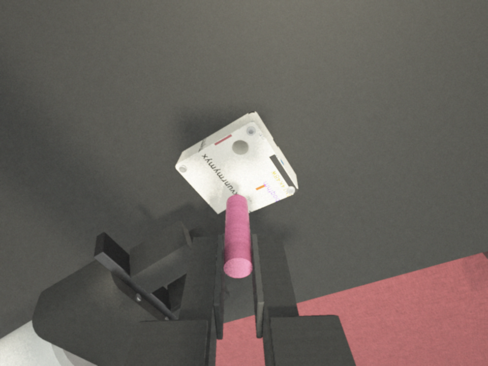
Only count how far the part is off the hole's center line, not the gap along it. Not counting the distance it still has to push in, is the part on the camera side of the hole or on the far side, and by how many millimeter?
On the far side, 2.2 mm.
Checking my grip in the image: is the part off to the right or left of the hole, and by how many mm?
Right, 2.9 mm
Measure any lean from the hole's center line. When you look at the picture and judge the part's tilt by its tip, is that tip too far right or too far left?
The tip is too far left.
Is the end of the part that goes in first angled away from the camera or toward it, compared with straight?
away
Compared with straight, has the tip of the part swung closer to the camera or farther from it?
farther
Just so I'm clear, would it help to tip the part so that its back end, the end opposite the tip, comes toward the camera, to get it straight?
No
